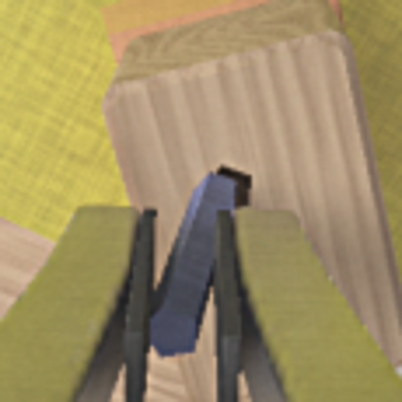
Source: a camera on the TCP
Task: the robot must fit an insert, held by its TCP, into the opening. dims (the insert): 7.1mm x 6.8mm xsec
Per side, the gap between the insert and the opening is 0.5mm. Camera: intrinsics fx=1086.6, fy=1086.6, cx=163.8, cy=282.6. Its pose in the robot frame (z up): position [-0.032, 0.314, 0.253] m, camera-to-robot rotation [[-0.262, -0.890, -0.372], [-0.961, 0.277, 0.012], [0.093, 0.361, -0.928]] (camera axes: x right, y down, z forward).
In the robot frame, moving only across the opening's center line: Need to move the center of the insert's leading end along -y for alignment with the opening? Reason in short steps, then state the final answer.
Move right ≈ 2.0 mm, along [-0.26, -0.96, 0.15]
Move to the far side ≈ -0.2 mm, along [-0.97, 0.25, -0.04]
y: 2.0 × -0.96 + -0.2 × 0.25 = -2.0 mm
=> yes
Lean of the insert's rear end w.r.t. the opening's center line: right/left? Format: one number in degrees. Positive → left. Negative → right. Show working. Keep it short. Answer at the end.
Tip at (216, 192)
30 mm back along its center line: (191, 270)
If it were straight, that would be at (214, 264)
The difference has a component of 22.8 px left
At about 7.36 px/mm, that's 22.8 / 7.36 = 3.1 mm
Its rear end leans asin(3.1 / 30) = 6° that way, so its tip points right
=> 6
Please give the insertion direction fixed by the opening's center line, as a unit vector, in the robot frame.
[0.00, -0.15, -0.99]
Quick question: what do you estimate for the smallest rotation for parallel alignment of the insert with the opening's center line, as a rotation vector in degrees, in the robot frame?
[6, 1, 0]
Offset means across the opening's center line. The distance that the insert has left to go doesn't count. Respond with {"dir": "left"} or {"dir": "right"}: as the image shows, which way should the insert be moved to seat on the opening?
{"dir": "right"}
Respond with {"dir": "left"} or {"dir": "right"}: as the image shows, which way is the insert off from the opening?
{"dir": "left"}
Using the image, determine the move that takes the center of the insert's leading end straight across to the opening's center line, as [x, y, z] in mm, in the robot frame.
[-0.3, -2.0, 0.3]
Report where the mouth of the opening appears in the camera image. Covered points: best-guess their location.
(228, 189)
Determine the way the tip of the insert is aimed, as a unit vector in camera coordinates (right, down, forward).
[0.16, -0.43, 0.89]
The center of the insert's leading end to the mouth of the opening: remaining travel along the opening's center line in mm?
1.0 mm
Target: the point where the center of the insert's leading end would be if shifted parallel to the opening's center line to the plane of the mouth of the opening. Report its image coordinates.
(216, 190)
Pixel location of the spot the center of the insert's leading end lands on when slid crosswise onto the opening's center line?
(228, 191)
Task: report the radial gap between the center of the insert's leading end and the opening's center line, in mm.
2.0
